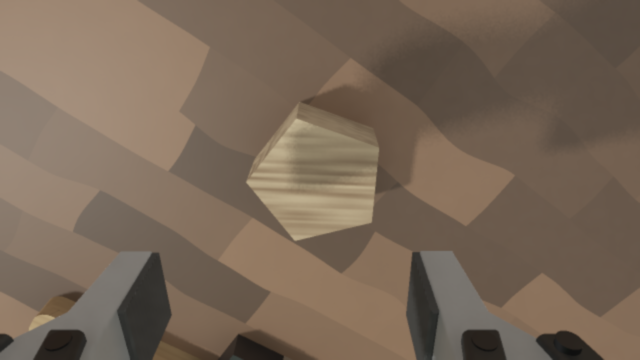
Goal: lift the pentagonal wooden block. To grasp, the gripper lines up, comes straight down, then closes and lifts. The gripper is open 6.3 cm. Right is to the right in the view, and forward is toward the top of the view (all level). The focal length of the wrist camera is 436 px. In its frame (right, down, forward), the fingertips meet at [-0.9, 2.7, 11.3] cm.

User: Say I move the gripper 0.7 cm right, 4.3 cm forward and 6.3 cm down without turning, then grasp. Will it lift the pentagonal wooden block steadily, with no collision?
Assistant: No.

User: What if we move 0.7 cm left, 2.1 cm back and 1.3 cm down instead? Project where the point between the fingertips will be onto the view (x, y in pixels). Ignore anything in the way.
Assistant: [270, 311]

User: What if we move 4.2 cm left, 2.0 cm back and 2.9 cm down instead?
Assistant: [171, 274]

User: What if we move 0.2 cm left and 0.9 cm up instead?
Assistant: [277, 307]

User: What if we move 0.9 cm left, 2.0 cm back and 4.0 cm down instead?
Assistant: [273, 256]

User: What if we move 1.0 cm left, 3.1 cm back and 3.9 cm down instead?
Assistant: [271, 280]

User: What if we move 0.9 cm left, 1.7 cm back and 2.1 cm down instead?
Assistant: [267, 283]
